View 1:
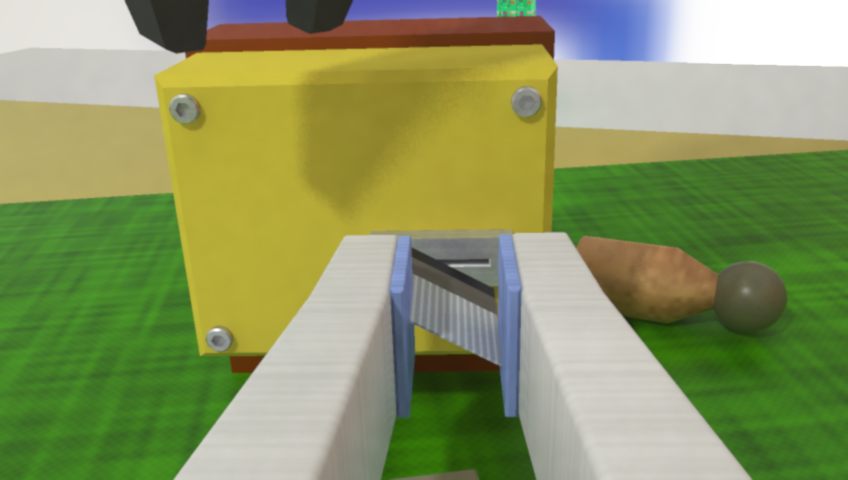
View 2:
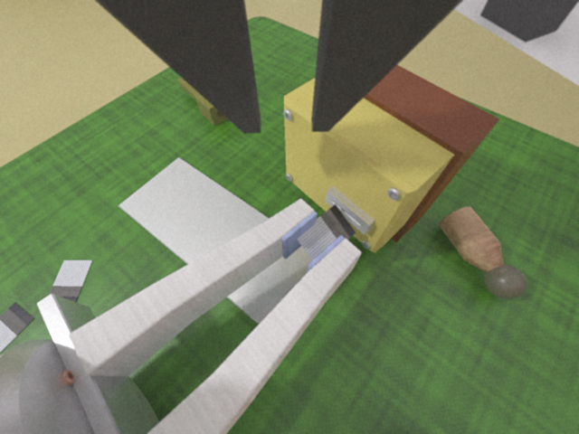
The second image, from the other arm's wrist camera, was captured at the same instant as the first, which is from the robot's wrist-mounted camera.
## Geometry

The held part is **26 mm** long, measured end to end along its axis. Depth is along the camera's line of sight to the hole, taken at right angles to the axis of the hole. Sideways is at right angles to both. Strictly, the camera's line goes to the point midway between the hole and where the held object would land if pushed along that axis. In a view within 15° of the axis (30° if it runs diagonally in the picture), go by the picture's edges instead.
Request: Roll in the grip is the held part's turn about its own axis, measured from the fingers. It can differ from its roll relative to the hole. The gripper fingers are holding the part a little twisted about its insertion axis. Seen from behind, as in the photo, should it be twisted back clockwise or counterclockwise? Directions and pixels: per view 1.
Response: Counterclockwise

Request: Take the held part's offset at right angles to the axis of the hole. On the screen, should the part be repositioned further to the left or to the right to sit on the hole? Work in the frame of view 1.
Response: It should be repositioned further to the left.

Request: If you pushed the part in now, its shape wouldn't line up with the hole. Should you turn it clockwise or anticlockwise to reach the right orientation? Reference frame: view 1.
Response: Turn it anticlockwise.

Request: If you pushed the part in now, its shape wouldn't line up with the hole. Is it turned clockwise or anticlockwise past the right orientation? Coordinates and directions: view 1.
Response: It's turned clockwise past it.

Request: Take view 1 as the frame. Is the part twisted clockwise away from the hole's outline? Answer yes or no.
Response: Yes
